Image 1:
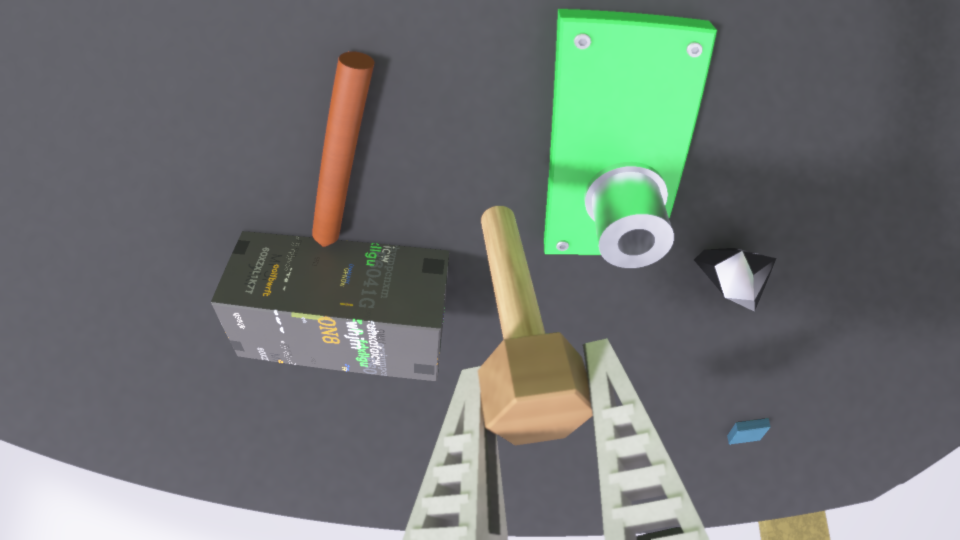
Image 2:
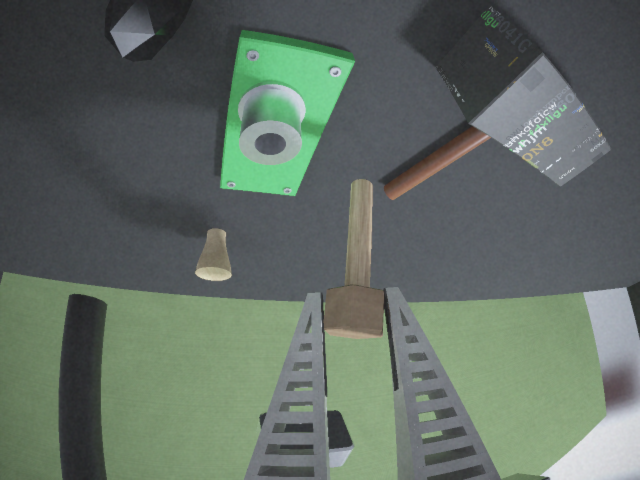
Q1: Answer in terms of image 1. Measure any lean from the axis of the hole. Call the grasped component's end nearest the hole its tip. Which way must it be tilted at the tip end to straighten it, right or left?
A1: right
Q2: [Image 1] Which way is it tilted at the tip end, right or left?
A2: left
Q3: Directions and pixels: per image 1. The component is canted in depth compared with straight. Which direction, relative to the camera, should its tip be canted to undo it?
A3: Toward the camera
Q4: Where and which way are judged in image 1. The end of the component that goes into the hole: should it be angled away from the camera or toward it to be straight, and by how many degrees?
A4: Toward the camera, 2.1°
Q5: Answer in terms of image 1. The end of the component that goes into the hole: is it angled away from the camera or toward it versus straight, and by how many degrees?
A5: Away from the camera, 2.1°
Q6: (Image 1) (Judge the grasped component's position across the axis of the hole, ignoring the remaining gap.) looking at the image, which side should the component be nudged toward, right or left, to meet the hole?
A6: right
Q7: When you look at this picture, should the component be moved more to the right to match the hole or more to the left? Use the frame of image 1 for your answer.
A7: right
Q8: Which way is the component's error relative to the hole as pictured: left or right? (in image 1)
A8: Left
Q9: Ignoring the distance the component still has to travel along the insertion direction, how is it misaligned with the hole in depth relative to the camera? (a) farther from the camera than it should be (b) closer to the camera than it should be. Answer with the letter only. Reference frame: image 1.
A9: b
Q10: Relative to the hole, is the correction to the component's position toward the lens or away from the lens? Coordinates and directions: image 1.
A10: Away from the lens
